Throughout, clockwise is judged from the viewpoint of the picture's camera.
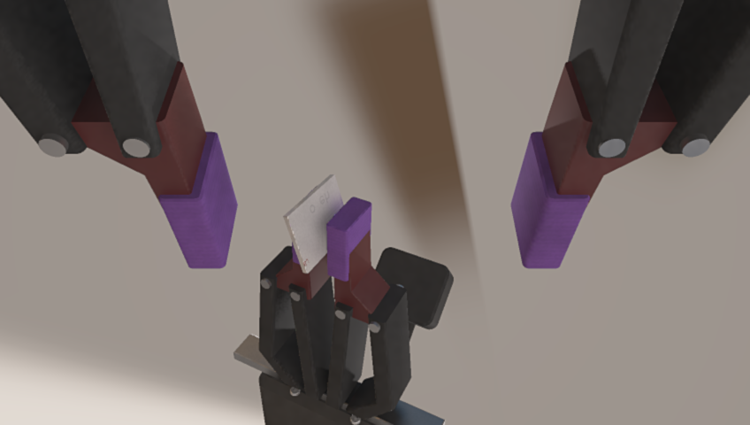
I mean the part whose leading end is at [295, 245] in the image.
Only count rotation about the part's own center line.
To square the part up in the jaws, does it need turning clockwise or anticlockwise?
Clockwise
